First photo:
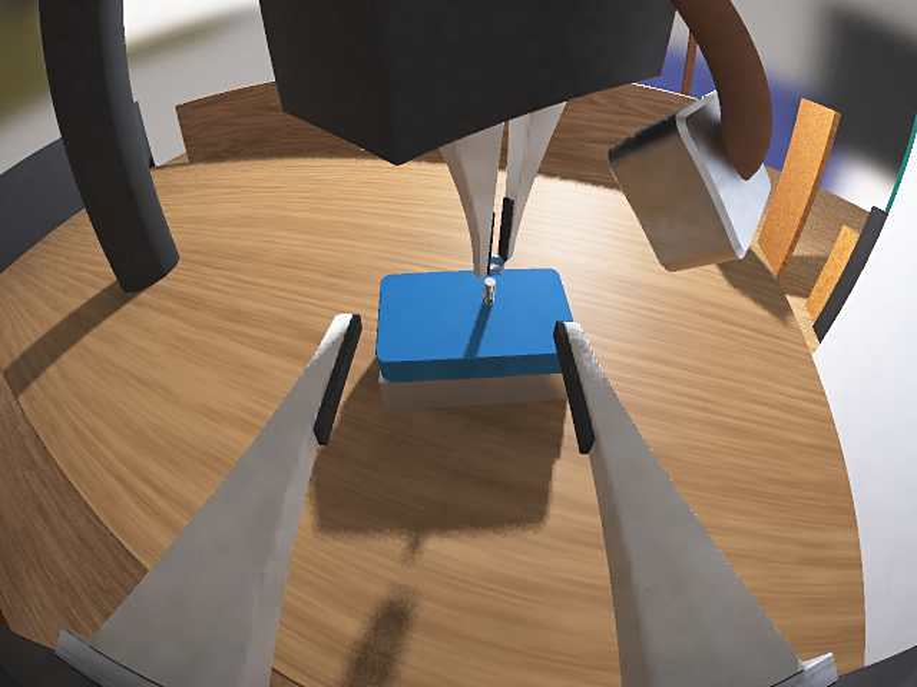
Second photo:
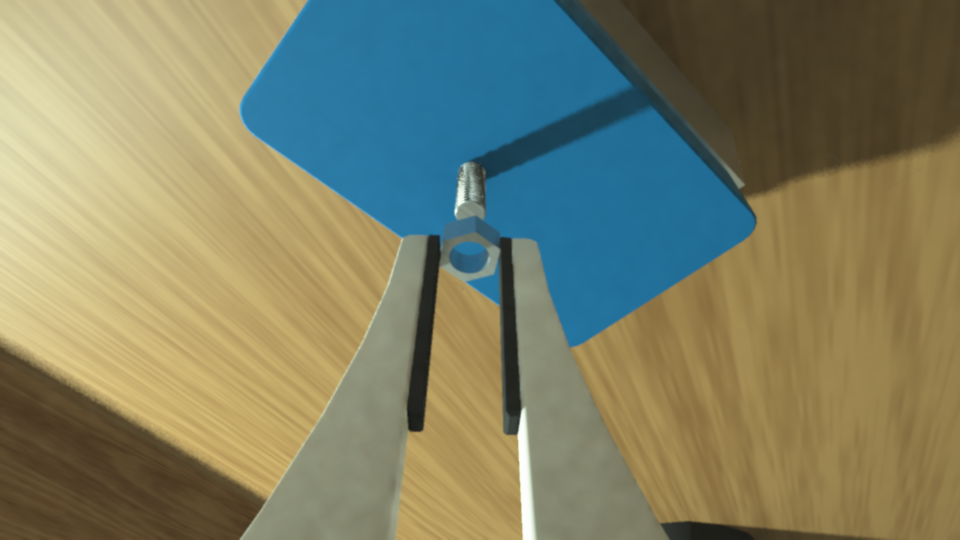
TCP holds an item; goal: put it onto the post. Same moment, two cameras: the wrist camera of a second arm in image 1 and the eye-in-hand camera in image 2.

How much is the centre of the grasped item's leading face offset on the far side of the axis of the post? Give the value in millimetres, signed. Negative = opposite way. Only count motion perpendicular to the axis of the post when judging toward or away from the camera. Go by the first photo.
-0.8

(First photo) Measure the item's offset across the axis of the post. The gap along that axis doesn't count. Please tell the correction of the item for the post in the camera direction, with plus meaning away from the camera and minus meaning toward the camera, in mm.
+0.8 mm

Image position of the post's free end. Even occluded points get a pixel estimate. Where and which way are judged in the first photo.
(490, 281)

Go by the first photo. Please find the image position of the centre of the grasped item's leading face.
(493, 269)

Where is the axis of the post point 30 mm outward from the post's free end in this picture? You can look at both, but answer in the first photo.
(494, 235)

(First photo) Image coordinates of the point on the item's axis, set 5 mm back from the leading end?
(493, 261)

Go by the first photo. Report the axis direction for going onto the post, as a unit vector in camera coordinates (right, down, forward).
[0.00, 0.57, 0.82]

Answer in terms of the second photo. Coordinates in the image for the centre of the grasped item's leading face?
(470, 239)

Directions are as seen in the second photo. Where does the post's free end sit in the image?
(470, 214)

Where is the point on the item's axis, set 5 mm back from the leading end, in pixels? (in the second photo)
(469, 257)

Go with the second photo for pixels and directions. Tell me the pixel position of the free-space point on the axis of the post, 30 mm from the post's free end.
(466, 327)

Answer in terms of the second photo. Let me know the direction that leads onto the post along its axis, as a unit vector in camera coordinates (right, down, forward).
[0.02, -0.65, 0.76]

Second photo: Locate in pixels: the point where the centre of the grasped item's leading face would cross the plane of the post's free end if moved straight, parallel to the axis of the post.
(471, 208)

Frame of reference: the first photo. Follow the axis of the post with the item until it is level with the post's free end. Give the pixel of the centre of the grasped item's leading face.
(491, 282)
